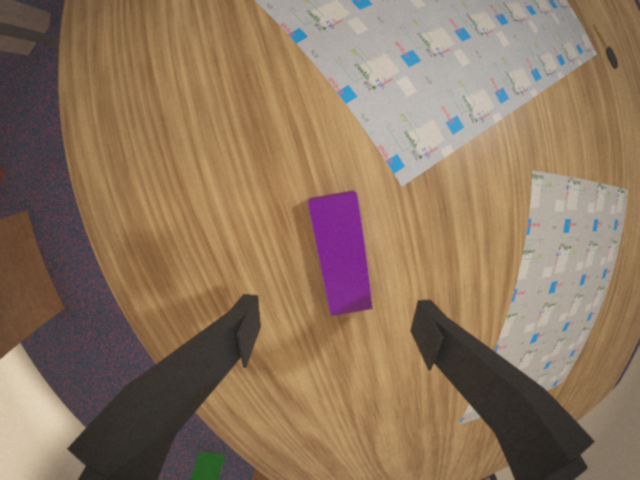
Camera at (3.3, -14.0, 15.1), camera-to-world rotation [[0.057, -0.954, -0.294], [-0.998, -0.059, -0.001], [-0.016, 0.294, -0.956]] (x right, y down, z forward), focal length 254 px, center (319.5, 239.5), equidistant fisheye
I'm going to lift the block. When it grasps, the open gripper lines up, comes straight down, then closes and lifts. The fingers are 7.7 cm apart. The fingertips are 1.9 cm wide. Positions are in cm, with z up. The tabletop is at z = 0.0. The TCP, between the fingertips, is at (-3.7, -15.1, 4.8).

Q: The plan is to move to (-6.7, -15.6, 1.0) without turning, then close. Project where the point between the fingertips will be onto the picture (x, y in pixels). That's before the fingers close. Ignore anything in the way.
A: (339, 321)

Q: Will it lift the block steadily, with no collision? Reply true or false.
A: false

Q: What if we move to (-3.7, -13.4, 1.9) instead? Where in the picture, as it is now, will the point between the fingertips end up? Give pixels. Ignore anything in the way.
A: (307, 286)
